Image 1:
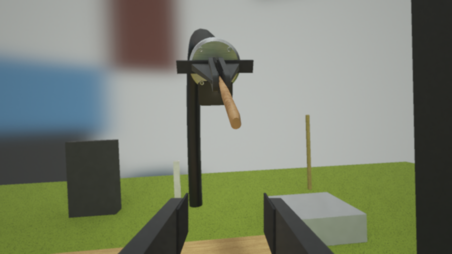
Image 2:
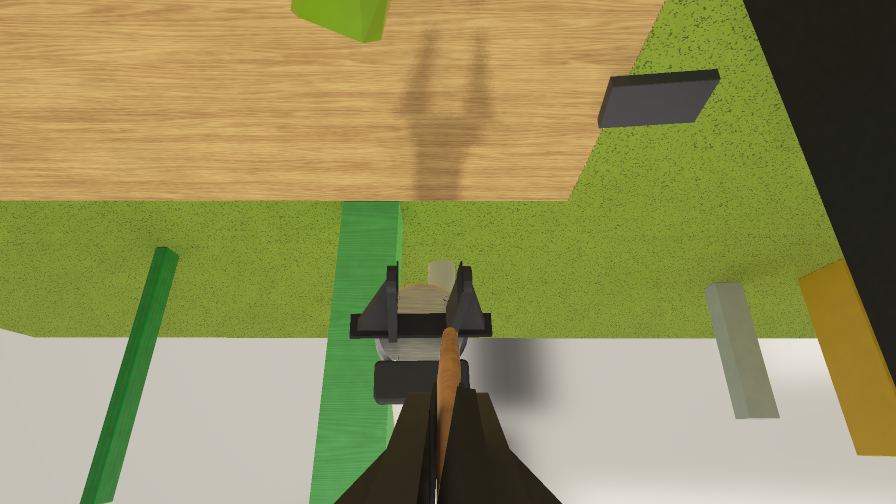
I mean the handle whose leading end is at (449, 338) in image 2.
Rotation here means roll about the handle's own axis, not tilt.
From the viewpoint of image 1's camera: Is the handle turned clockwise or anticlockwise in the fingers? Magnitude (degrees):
10° anticlockwise
